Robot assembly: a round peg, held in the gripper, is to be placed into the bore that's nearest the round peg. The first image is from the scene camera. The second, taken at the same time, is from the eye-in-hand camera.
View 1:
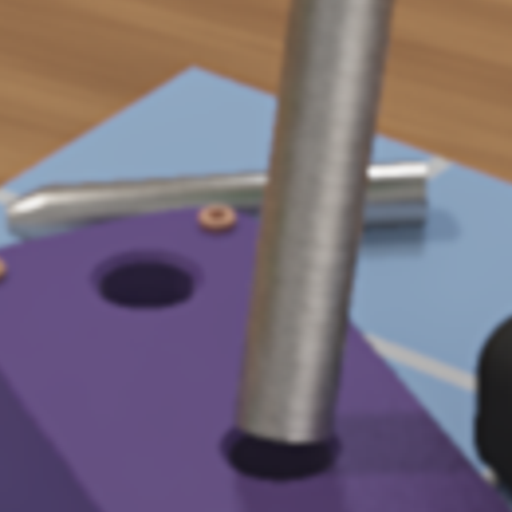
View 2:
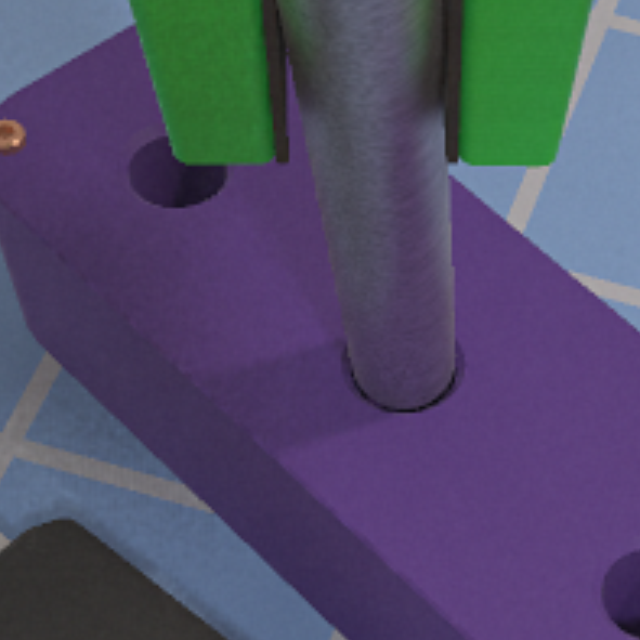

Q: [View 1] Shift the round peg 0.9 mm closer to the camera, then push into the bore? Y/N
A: No. Tilt the round peg's tail end 7° left and 19° closer to the camera, pivoting on its tip. Then make that move, and guide it straight in.
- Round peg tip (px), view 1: [282, 427]
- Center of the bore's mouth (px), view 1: [280, 447]
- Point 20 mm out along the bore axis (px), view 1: [281, 275]
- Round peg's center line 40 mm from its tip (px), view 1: [338, 29]
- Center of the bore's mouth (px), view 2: [403, 364]
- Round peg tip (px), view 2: [403, 357]
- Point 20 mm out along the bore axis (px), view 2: [397, 205]
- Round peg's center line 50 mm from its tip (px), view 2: [369, 73]
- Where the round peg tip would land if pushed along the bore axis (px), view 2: [403, 371]
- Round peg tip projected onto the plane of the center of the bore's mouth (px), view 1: [282, 443]
